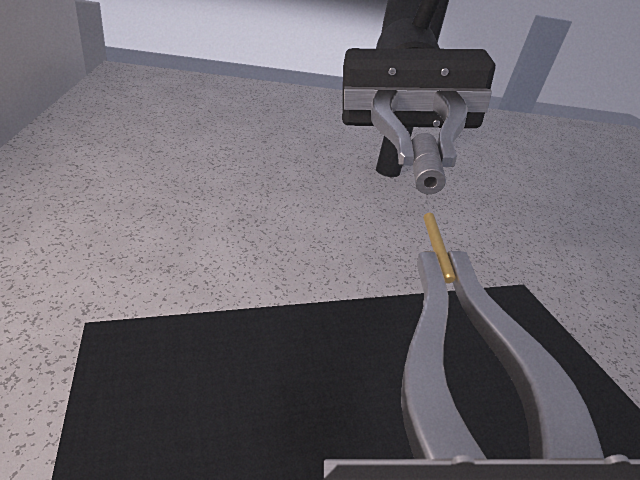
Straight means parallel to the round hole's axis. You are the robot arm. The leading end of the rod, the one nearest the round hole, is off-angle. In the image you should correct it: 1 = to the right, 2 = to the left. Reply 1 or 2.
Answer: 1
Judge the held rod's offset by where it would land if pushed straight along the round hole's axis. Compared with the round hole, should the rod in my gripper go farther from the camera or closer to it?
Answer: It should go closer to the camera.
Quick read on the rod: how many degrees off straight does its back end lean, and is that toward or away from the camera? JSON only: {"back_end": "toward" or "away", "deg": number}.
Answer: {"back_end": "away", "deg": 2.0}
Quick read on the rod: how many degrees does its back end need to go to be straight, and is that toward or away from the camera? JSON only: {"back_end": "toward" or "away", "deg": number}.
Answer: {"back_end": "toward", "deg": 2.0}
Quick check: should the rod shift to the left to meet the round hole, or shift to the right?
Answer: It should shift to the right.
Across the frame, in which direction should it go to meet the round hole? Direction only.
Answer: right
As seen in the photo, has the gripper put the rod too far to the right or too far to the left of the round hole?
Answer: It has put it too far to the left.
